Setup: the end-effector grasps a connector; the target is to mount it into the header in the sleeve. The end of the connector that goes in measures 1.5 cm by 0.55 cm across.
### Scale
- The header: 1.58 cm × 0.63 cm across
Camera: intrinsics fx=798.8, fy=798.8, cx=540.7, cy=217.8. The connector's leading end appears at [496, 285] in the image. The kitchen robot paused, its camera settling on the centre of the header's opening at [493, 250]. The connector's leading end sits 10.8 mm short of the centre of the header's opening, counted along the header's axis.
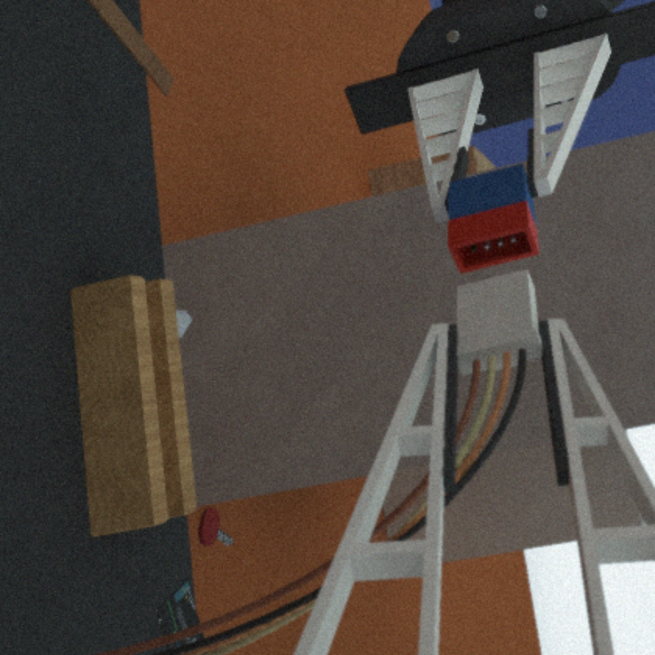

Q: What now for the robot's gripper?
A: It's lined up and straight, so push it straight in.
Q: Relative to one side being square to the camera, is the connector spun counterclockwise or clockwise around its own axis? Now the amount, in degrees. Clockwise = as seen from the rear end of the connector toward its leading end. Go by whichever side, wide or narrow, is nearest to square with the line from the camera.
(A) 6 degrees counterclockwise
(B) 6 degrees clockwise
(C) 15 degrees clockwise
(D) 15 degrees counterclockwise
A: D
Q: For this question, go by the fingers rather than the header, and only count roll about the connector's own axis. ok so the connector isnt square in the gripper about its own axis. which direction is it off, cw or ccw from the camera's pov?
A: ccw
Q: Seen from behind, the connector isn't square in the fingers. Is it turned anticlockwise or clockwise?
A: anticlockwise
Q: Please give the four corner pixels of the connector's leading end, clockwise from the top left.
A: [457, 285], [527, 268], [534, 286], [465, 303]
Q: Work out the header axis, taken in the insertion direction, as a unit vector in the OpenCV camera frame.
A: [-0.08, -0.64, 0.77]
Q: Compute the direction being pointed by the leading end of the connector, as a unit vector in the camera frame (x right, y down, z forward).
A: [-0.08, -0.64, 0.77]
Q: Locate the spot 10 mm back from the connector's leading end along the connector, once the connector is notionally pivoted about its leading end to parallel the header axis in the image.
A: [497, 321]
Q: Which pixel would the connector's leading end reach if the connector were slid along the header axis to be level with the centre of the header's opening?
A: [494, 251]
